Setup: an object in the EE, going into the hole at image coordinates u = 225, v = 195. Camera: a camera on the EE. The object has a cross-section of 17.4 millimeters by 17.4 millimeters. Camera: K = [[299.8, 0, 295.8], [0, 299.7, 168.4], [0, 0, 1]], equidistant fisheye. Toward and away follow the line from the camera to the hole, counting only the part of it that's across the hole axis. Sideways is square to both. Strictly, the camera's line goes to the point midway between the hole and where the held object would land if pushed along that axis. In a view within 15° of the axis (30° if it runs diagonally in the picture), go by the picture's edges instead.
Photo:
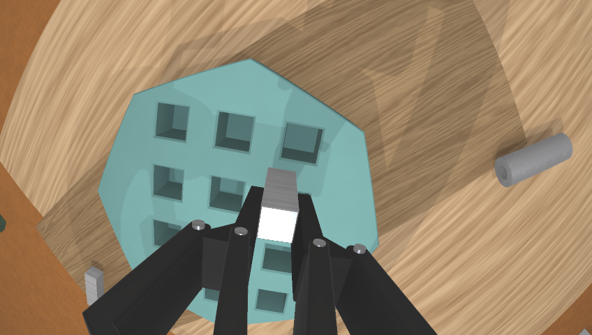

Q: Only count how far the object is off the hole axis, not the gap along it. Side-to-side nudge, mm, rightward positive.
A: -29.4 mm
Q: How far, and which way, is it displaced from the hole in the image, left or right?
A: 29.4 mm right
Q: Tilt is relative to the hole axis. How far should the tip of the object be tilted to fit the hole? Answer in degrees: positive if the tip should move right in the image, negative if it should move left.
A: +3°
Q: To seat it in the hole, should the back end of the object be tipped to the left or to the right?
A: left
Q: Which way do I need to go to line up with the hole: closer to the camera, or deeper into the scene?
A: Deeper into the scene.
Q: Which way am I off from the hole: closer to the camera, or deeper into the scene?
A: Closer to the camera.
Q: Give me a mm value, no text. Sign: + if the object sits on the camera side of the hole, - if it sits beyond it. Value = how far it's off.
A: 28.7
